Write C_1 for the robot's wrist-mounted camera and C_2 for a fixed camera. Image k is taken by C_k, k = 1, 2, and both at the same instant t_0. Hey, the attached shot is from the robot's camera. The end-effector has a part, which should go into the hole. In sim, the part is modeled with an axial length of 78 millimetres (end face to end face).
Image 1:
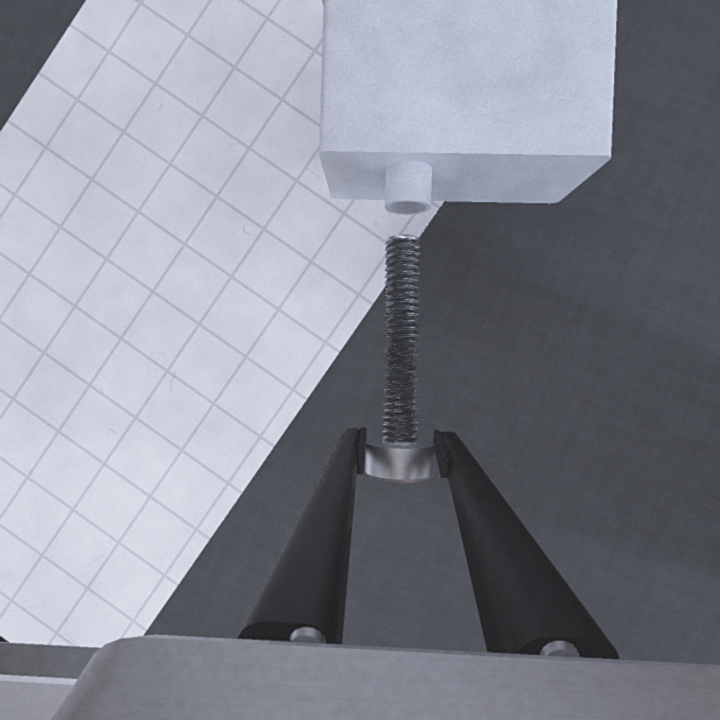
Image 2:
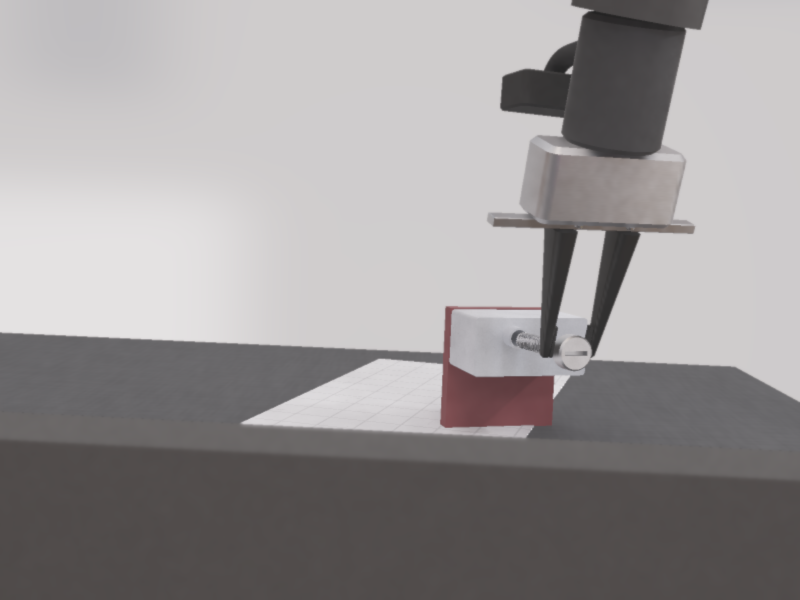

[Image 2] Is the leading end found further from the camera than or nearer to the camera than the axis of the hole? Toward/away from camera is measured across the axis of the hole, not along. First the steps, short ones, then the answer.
Image 2: leading end at (523, 340), hole at (519, 338)
Image 1: leading end at (402, 239), hole at (407, 207)
Let g be the gap along the axis, d the offset away from image 2's camera, and s the offset downward in image 2
s ≈ 0.3 mm
In image 2 it looks 3.4 mm out along the axis: 0.42 g + 0.91 d = 3.4
In image 1 it looks 10.0 mm out along the axis: 0.95 g + 0.11 d + 0.28 s = 10.0
Solving: g = 10.6 mm, d = -1.1 mm
Answer: nearer

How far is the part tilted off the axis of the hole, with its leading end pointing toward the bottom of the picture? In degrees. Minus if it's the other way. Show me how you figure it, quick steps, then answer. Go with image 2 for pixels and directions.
Leading end at (523, 340)
50 mm back along its center line: (555, 348)
If it were straight, that would be at (554, 351)
The difference has a component of 3.2 px toward the top of the picture
At about 1.52 px/mm, that's 3.2 / 1.52 = 2.1 mm
Its back end leans asin(2.1 / 50) = 2° that way, so its leading end points toward the bottom of the picture
Answer: 2

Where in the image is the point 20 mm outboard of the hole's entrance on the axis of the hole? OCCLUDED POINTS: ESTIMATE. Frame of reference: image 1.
(405, 267)

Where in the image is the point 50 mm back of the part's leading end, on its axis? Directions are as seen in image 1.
(400, 389)

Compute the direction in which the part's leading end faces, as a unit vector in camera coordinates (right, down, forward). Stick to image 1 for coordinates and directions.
[0.02, -1.00, 0.02]

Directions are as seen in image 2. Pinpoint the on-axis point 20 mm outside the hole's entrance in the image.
(530, 342)

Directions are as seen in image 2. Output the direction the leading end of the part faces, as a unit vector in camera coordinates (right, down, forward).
[-0.30, -0.07, 0.95]

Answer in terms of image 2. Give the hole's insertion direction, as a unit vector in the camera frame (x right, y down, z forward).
[-0.28, -0.10, 0.95]

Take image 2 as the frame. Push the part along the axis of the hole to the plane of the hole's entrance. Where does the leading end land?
(517, 338)

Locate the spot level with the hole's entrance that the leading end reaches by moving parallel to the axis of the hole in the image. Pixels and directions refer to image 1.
(403, 207)

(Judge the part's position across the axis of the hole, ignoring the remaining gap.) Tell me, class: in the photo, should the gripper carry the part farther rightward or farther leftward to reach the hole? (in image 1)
It should carry it farther rightward.

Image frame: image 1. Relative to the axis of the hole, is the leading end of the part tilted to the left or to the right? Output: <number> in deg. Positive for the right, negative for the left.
-1
